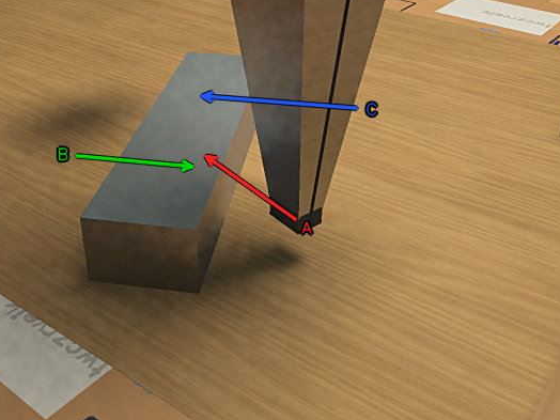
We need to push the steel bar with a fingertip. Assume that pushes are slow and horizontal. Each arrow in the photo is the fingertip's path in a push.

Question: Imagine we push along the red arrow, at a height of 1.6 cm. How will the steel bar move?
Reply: It slides, and turns clockwise by about 10° (seen from above).
